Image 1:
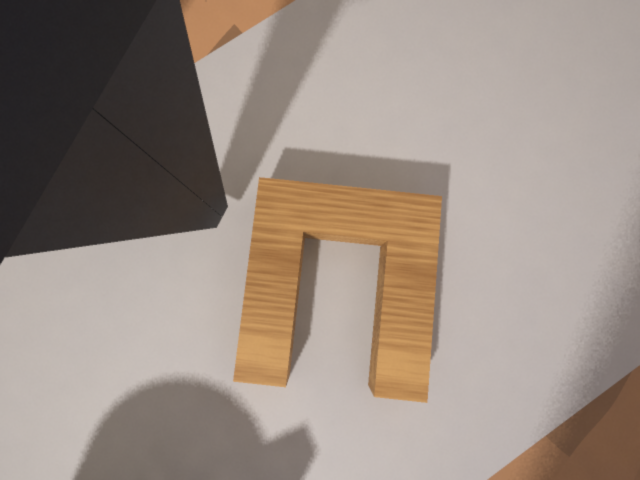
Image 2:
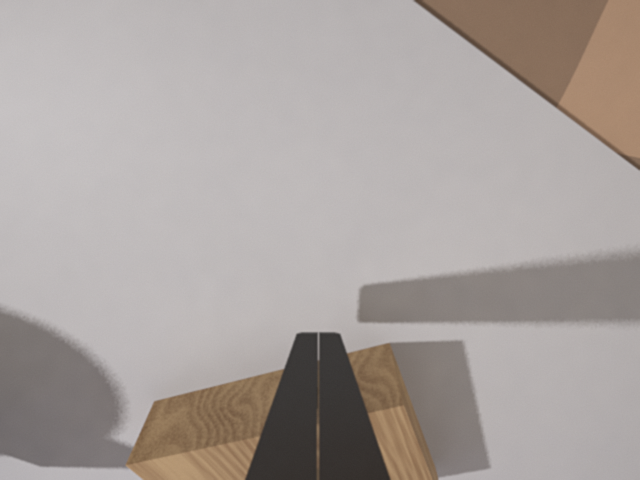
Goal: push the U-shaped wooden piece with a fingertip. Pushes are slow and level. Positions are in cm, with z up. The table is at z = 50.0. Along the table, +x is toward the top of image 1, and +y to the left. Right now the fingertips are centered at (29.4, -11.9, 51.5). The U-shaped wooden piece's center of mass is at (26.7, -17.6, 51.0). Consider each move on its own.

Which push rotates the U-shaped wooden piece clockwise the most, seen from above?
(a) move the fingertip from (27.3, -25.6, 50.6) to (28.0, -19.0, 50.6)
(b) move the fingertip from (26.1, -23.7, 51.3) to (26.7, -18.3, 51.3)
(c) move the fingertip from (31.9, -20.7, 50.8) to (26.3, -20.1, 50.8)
(c)

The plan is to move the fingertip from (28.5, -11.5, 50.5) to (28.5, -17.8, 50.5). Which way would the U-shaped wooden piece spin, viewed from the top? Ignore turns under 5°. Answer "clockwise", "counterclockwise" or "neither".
clockwise

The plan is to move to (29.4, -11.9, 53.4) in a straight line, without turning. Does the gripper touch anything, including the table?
No.

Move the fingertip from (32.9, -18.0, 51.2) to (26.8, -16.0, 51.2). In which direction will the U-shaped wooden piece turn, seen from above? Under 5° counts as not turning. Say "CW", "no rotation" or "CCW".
CCW

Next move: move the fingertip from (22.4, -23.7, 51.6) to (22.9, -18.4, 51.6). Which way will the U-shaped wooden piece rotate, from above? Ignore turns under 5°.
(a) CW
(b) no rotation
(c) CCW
a

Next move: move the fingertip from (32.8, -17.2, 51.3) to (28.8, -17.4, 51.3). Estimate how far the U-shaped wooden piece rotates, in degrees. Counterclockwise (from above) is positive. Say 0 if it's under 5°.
0

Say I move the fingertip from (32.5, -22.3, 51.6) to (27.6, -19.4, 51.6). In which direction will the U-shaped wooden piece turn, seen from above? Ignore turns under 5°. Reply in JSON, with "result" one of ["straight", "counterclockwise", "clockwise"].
{"result": "clockwise"}

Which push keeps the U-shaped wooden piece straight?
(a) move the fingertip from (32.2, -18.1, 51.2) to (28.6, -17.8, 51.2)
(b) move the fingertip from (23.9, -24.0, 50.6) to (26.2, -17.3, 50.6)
(a)
